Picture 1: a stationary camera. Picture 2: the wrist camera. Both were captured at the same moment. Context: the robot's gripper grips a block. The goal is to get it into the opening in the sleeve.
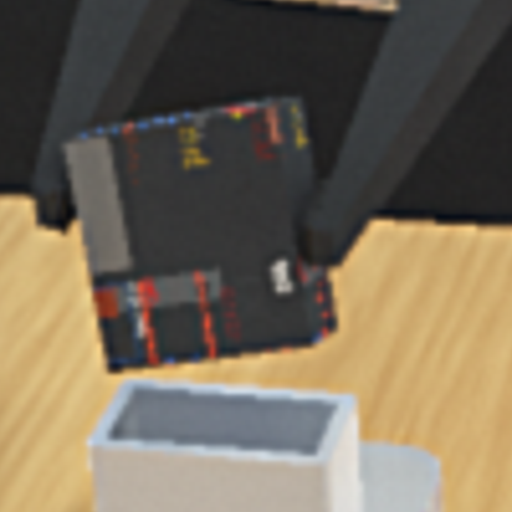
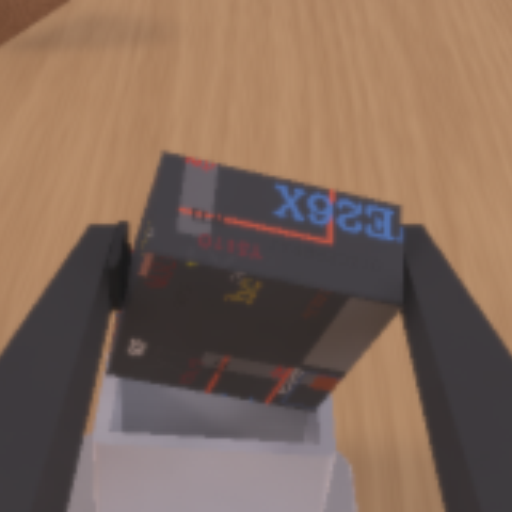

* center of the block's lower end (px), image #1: (223, 352)
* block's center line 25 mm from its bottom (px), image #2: (245, 295)
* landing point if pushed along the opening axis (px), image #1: (228, 419)
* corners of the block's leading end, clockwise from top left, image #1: (110, 374), (142, 356), (336, 331), (310, 347)
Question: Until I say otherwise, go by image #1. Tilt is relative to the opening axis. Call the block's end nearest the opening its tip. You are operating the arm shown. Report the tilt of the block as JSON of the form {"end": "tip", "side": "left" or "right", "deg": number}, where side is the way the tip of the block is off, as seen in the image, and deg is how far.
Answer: {"end": "tip", "side": "right", "deg": 5.6}
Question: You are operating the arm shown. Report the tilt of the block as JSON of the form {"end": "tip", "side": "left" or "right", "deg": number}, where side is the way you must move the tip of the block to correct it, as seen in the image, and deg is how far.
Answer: {"end": "tip", "side": "left", "deg": 5.6}
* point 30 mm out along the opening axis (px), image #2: (225, 303)
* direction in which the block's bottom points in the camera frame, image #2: [-0.27, 0.52, 0.81]
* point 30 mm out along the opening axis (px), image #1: (214, 297)
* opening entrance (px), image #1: (223, 420)
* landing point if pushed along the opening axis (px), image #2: (212, 400)
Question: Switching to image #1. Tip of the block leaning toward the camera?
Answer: Yes
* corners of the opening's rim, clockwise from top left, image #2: (121, 358), (315, 370), (320, 444), (108, 431)
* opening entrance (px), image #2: (217, 399)
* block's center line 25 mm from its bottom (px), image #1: (203, 237)
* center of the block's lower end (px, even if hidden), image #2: (216, 349)
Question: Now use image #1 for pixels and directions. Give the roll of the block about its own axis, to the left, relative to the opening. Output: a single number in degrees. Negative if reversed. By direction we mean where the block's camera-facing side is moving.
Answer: 0.0
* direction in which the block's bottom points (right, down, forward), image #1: [0.17, 0.94, 0.28]
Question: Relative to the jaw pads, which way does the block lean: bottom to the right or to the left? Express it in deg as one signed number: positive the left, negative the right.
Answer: -15.8
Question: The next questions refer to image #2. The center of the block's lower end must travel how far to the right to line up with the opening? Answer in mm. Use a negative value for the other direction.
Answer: 1.1
